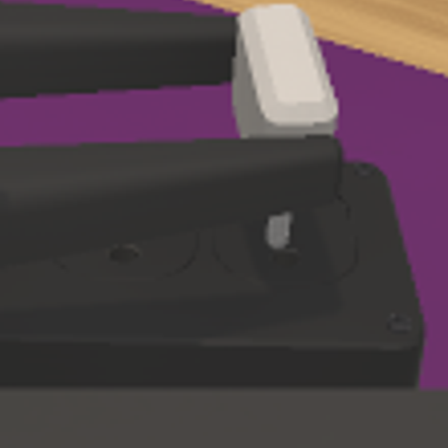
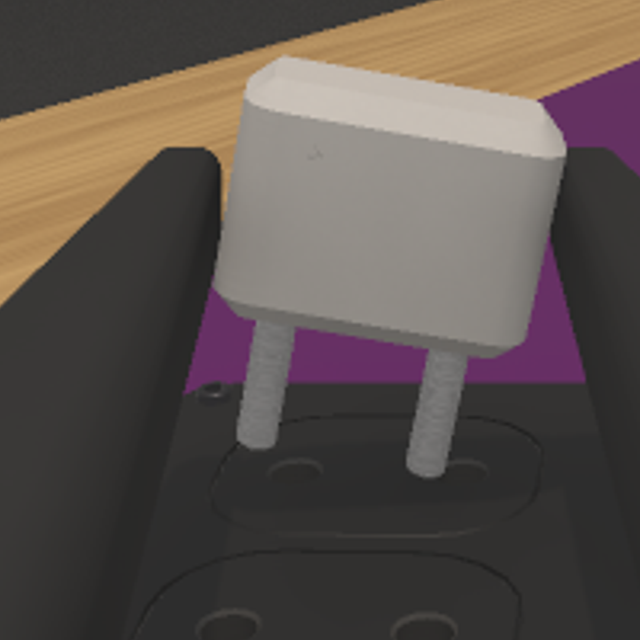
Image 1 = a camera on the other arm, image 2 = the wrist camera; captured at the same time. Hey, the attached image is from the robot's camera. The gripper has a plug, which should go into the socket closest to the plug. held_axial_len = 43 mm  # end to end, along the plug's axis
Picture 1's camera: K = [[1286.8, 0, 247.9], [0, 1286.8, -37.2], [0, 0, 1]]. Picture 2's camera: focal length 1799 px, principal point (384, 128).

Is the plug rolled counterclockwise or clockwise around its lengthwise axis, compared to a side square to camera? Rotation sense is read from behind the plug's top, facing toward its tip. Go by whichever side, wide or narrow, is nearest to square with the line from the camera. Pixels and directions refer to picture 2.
Counterclockwise
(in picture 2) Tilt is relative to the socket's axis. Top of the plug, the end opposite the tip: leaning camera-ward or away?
Camera-ward
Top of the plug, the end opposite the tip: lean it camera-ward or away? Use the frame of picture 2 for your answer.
Away
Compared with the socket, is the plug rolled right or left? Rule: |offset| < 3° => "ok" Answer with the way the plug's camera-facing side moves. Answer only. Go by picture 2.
Right
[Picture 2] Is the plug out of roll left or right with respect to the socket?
Right
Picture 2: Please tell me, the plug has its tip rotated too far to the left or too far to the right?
Too far to the left.
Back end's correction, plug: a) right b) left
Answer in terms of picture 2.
b
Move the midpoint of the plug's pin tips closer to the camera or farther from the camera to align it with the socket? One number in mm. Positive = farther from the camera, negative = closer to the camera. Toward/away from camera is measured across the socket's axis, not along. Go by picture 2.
2
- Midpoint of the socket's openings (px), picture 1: (283, 229)
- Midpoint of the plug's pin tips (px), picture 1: (268, 206)
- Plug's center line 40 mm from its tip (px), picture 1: (286, 63)
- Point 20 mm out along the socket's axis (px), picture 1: (290, 146)
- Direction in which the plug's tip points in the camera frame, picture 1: [-0.08, 0.80, 0.60]
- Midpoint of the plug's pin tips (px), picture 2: (339, 456)
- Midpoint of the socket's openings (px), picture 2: (377, 471)
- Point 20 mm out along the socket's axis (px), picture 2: (365, 305)
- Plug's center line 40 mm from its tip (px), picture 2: (405, 116)
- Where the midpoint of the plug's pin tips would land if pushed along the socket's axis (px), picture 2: (342, 484)
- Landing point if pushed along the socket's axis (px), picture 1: (267, 219)
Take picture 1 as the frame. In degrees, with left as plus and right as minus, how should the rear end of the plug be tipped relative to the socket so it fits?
+2°
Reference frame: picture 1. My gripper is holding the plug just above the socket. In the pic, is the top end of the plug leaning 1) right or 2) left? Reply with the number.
1
